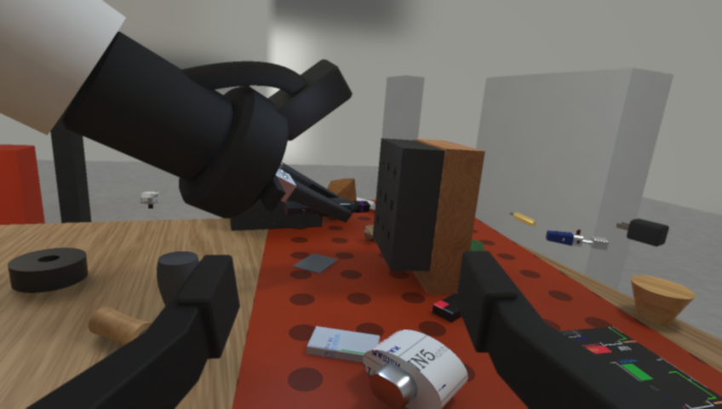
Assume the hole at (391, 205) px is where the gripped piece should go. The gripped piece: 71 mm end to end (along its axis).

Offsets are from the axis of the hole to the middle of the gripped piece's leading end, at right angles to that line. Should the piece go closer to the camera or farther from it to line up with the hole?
Closer

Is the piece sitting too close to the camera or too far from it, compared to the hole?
Too far

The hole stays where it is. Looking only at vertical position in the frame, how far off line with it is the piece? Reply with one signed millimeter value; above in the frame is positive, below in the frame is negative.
-1.4 mm

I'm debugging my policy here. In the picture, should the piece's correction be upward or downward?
Upward

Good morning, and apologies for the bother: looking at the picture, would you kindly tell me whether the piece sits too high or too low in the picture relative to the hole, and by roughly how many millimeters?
Too low, by 1.4 mm

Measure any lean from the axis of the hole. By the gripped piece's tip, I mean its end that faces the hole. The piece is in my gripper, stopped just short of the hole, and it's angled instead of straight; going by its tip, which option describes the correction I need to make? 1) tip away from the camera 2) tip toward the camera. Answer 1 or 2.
2

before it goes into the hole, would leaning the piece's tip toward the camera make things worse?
no

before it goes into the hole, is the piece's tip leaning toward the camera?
no

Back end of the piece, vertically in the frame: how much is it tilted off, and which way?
3°, down

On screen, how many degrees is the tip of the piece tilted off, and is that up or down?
3°, up
